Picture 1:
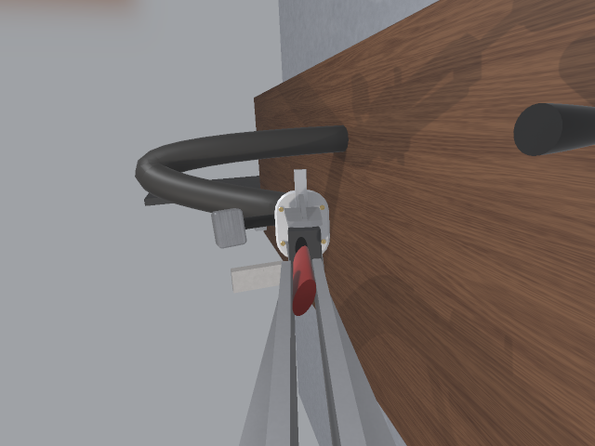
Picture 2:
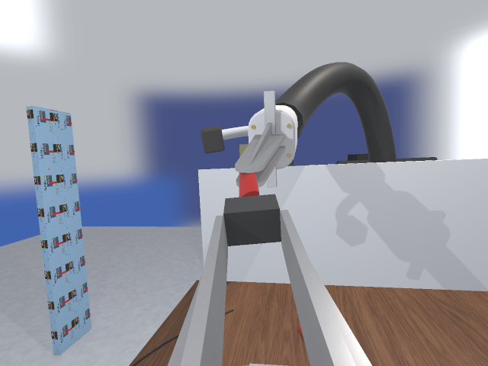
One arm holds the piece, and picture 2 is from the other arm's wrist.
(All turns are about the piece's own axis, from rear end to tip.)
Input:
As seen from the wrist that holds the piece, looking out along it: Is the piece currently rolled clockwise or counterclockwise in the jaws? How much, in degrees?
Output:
clockwise, 28 deg

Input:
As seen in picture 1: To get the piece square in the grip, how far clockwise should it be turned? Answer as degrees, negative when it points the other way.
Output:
-28

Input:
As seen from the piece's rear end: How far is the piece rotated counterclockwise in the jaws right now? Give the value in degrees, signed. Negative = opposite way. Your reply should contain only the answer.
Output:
-28
